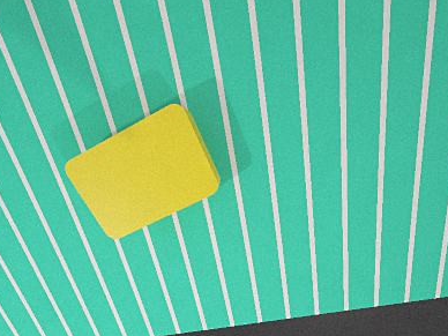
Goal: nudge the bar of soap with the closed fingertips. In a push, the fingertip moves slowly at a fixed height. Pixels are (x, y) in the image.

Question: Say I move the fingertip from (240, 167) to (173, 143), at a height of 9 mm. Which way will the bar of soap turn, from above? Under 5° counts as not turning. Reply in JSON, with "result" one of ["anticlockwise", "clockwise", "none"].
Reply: {"result": "anticlockwise"}
